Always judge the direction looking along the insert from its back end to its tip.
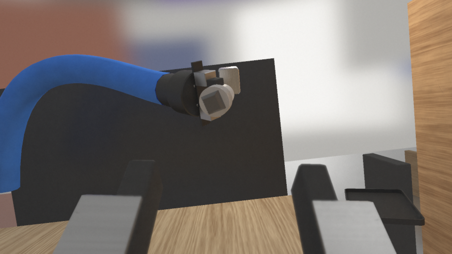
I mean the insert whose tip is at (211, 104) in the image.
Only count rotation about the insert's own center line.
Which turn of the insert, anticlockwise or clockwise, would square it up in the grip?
anticlockwise

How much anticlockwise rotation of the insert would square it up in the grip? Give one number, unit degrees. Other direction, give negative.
+19
